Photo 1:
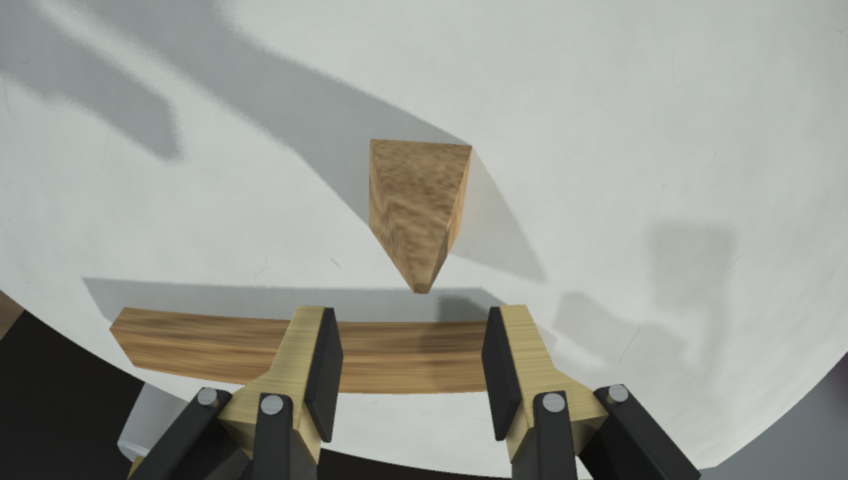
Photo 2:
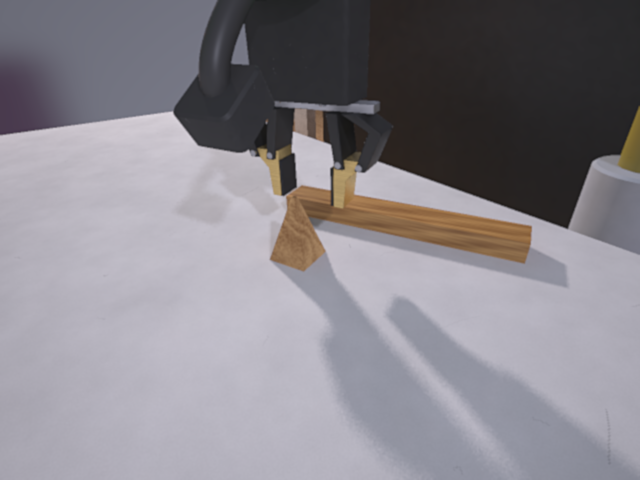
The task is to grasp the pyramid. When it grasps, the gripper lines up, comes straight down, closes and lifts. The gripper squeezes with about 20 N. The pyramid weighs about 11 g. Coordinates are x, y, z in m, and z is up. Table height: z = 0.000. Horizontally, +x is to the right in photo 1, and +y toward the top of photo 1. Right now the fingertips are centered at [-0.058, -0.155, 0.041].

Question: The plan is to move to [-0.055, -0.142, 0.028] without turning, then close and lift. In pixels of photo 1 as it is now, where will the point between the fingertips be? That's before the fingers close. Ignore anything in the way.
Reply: [421, 266]

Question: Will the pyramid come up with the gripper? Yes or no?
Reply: Yes
